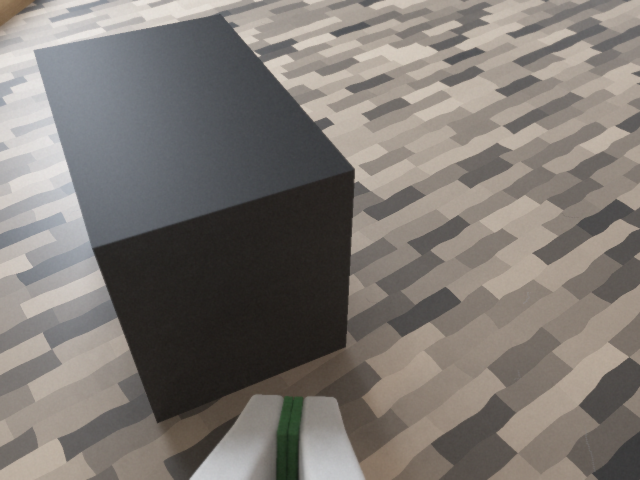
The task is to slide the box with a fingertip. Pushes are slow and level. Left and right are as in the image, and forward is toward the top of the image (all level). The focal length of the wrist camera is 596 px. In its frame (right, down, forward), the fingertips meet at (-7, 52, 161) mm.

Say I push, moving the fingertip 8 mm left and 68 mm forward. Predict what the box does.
It slides, and turns counterclockwise by about 15° (seen from above).
